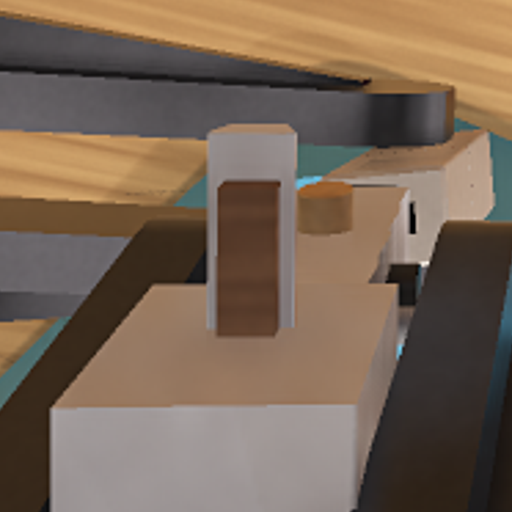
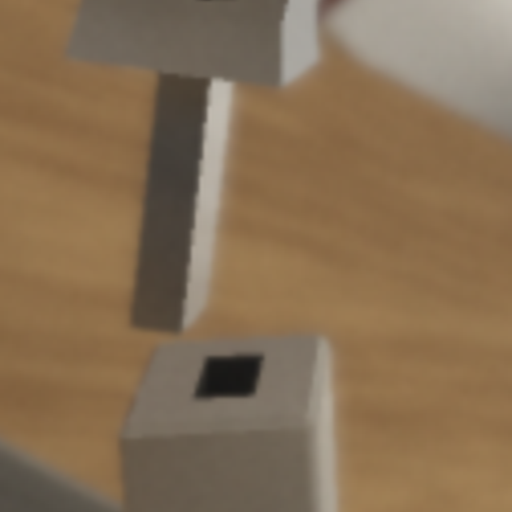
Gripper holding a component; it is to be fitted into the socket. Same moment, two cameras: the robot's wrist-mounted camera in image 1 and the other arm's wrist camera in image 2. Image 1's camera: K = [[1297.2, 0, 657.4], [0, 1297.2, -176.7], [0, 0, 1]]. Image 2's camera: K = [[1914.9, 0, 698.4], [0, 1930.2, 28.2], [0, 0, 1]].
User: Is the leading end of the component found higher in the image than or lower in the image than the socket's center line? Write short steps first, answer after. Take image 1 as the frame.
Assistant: Tip at (369, 197), socket at (384, 220)
Gap along the axis ≈ 2.7 mm
Pushed straight in, it lands at (377, 191)
Its miss has a component of 28.9 px toward the top of the picture
Scale that way ≈ 13.05 px/mm
Offset = 28.9 / 13.05 = 2.2 mm
Answer: Higher

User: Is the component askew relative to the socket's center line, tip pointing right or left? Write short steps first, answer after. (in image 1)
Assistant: Tip at (369, 197)
30 mm back along its center line: (282, 377)
If it were straight, that would be at (238, 292)
The difference has a component of 44.5 px right
At about 18.51 px/mm, that's 44.5 / 18.51 = 2.4 mm
Its back end leans asin(2.4 / 30) = 5° that way, so its tip points left
Answer: Left

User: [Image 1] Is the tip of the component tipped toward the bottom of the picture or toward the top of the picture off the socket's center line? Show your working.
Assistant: Tip at (369, 197)
30 mm back along its center line: (282, 377)
If it were straight, that would be at (238, 292)
The difference has a component of 86.9 px toward the bottom of the picture
At about 19.33 px/mm, that's 86.9 / 19.33 = 4.5 mm
Its back end leans asin(4.5 / 30) = 9° that way, so its tip points toward the top of the picture
Answer: Up
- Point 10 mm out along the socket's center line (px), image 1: (353, 247)
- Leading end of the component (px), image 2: (168, 318)
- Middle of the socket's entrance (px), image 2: (229, 375)
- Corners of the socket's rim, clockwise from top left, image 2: (205, 356), (264, 353), (254, 395), (192, 399)
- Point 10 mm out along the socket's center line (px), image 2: (216, 139)
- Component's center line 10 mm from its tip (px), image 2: (196, 75)
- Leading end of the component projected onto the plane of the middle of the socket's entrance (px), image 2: (172, 382)
